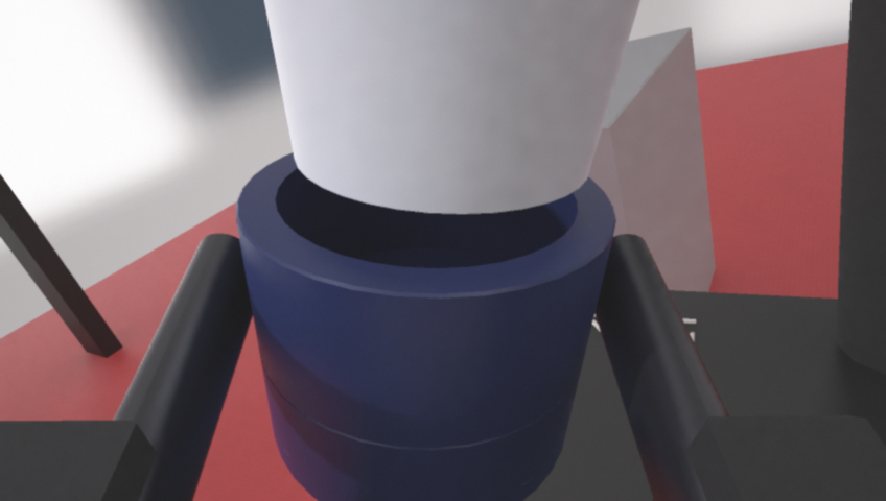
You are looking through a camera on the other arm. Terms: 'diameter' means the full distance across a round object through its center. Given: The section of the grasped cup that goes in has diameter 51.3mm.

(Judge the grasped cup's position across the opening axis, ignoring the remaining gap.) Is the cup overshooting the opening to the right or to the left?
right
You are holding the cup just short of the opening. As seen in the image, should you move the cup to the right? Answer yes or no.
No
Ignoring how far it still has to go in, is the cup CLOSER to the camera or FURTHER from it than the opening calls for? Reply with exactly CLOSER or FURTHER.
FURTHER
